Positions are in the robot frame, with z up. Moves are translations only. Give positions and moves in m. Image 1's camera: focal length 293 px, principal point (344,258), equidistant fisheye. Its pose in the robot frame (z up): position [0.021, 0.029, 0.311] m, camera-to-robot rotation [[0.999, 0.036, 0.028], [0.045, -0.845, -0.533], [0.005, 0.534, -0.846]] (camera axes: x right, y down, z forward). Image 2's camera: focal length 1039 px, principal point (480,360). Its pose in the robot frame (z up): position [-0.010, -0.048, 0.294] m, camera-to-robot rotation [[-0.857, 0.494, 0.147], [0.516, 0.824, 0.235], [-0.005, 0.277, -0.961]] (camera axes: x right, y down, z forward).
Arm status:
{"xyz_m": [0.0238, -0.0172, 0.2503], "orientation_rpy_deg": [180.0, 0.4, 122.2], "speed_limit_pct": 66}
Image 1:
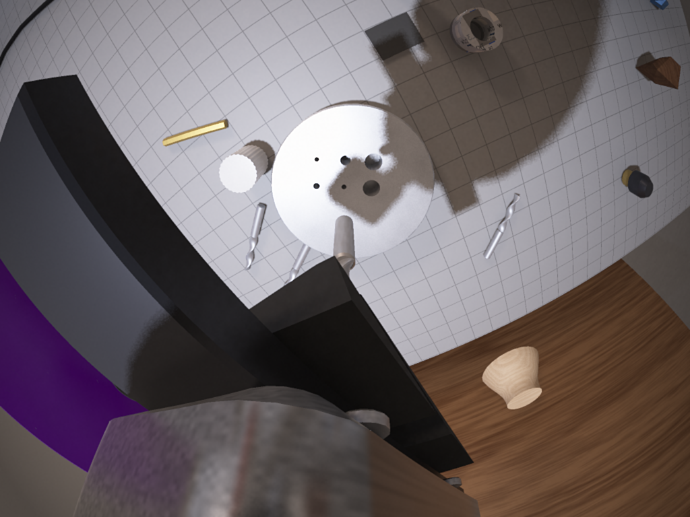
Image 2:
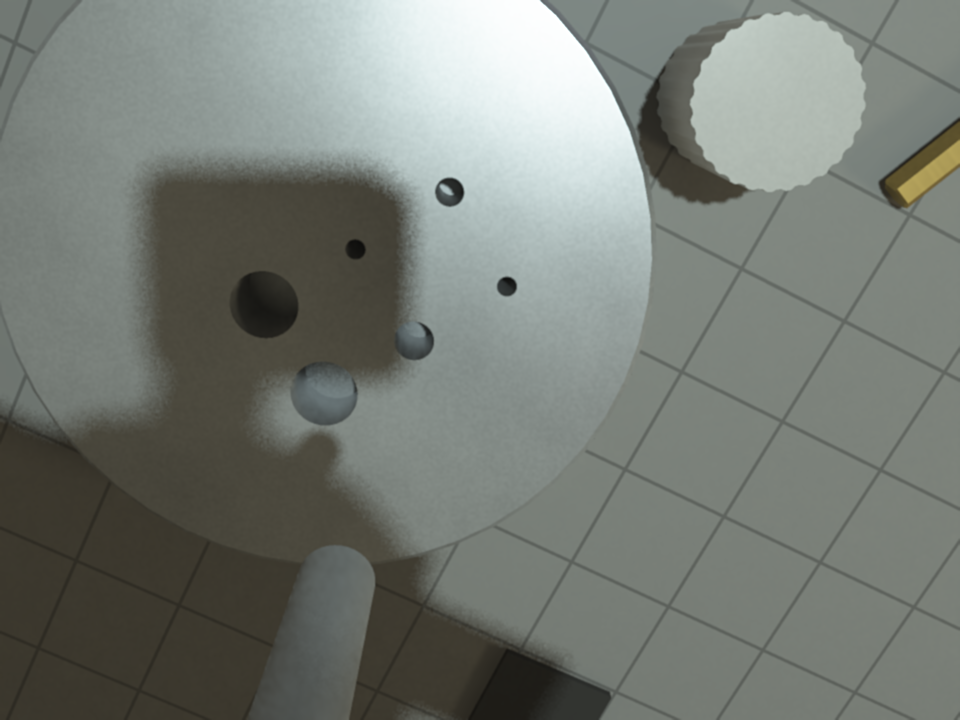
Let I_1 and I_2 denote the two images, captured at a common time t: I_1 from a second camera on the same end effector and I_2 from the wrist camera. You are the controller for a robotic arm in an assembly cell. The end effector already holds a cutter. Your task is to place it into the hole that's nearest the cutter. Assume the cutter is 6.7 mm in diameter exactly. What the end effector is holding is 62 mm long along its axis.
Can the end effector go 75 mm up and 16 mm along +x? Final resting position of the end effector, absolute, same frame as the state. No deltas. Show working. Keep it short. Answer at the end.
Now at [0.0238, -0.0172, 0.2503]
Move by [0.0160, 0.0000, 0.0750]
x: 0.0238 + 0.0160 = 0.0398
y: -0.0172 + 0.0000 = -0.0172
z: 0.2503 + 0.0750 = 0.3253
Final answer: [0.0398, -0.0172, 0.3253]
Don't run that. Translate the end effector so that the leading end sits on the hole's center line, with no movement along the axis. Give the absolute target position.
[0.0246, -0.0144, 0.2503]
